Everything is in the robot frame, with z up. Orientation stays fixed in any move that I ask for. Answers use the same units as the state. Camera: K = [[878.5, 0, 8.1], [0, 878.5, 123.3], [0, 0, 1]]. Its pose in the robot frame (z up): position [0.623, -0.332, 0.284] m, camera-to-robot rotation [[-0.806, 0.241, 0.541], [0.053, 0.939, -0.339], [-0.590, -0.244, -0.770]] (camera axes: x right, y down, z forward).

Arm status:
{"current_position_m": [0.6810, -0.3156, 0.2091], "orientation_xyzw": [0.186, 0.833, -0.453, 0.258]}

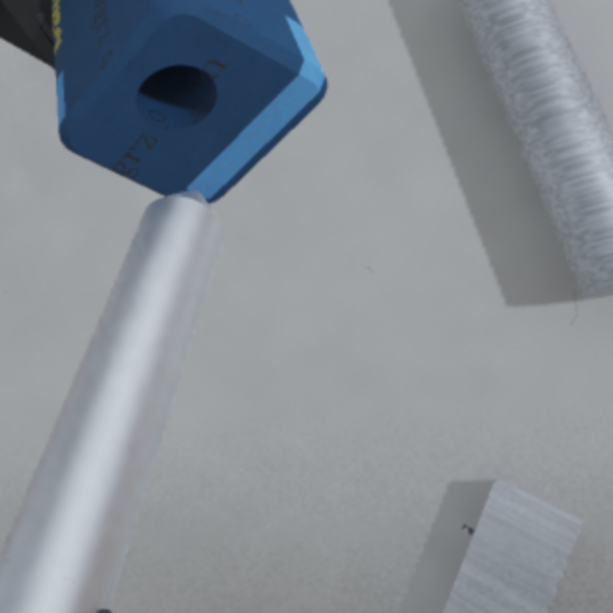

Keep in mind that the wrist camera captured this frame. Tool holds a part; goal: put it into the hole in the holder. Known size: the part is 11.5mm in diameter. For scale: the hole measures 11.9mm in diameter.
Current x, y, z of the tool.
[0.6810, -0.3156, 0.2091]

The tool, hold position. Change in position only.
[0.0000, 0.0000, 0.0000]

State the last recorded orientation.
[0.186, 0.833, -0.453, 0.258]
